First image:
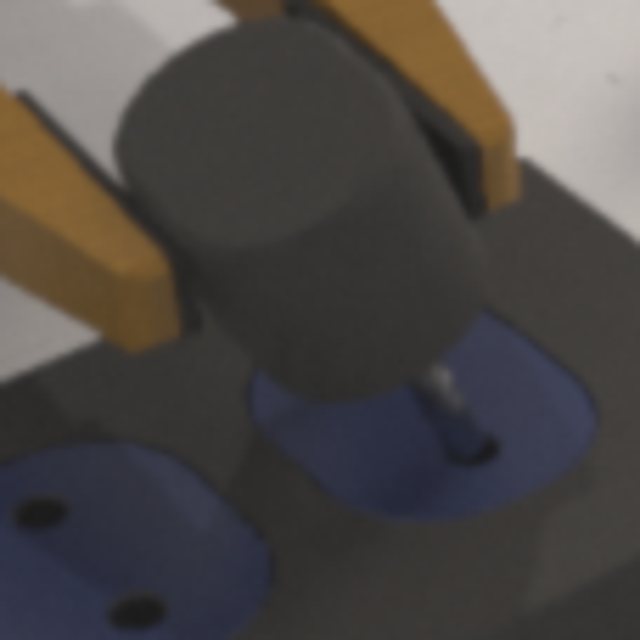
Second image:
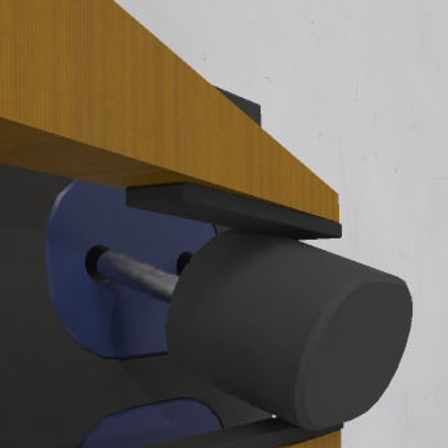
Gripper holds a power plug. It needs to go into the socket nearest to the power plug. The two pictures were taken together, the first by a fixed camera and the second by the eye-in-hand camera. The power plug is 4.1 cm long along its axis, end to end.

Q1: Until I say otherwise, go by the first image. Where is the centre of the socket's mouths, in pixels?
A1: (420, 404)
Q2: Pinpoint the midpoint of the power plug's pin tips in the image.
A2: (417, 396)
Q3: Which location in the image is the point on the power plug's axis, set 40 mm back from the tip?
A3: (259, 138)
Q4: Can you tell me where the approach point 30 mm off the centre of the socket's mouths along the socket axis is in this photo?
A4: (394, 160)
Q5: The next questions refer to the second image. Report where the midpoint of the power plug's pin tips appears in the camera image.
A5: (152, 267)
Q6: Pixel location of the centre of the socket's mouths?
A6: (148, 266)
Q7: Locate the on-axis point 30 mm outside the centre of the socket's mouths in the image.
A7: (304, 259)
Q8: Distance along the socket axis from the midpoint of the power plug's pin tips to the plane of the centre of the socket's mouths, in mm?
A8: 1.0 mm
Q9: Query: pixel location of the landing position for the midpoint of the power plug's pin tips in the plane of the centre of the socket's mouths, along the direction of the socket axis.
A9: (147, 267)
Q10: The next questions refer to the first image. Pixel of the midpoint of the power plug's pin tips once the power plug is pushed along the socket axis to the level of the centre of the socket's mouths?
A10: (418, 404)
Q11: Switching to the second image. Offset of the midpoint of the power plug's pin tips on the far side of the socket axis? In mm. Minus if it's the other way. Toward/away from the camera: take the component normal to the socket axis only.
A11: -0.2
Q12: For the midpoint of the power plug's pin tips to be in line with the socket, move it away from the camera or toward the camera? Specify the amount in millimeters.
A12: Away, 0.2 mm
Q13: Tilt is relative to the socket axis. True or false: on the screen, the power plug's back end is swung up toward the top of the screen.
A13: False
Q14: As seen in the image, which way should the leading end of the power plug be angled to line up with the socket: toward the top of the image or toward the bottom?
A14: bottom
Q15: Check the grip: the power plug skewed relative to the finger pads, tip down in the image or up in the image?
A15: Up
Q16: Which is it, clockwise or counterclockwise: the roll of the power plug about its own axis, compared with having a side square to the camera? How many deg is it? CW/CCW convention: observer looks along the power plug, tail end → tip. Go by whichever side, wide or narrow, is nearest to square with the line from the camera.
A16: Counterclockwise, 12°
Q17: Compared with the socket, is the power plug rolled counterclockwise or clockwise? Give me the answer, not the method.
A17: Clockwise
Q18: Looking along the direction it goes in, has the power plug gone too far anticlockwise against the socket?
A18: No
